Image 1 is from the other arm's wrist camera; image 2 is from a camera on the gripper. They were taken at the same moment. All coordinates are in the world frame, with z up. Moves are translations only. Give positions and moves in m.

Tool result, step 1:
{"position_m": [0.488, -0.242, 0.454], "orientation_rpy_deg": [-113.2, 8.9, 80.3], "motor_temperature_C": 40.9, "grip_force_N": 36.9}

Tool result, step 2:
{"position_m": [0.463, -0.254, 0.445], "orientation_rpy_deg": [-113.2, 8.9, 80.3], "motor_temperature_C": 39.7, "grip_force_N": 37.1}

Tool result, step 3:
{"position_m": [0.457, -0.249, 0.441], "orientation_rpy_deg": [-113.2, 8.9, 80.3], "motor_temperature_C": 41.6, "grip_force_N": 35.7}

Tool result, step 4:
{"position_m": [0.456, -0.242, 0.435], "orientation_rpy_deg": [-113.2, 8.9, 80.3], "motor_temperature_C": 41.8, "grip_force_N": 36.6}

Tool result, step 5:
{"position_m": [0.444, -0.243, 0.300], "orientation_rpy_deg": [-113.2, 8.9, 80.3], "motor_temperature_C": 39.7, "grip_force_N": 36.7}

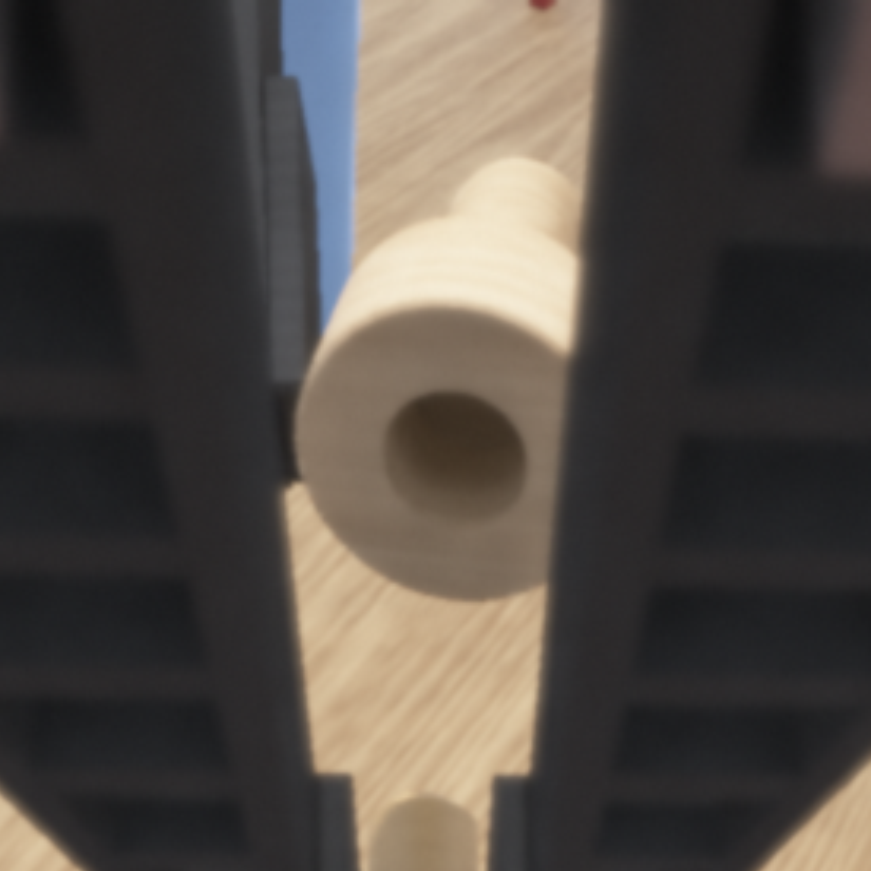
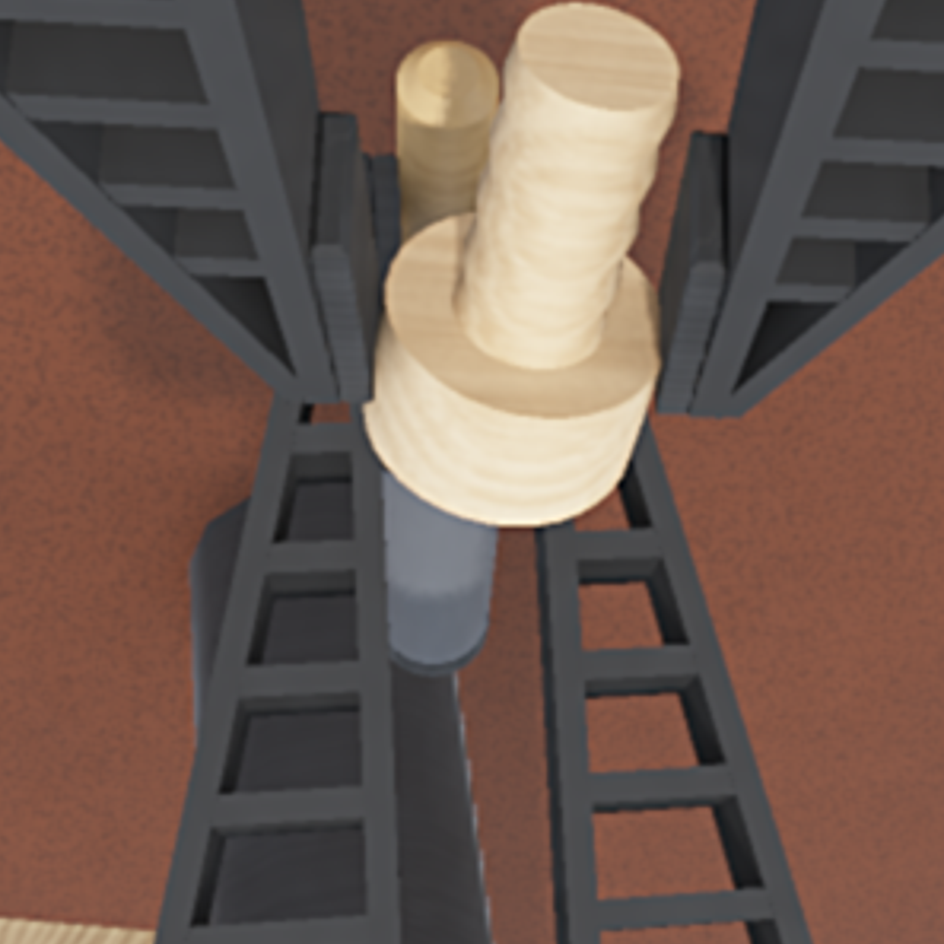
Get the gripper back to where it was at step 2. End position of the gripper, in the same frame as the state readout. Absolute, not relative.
[0.463, -0.254, 0.445]
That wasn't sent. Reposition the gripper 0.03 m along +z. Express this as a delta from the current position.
[0.000, 0.000, 0.030]
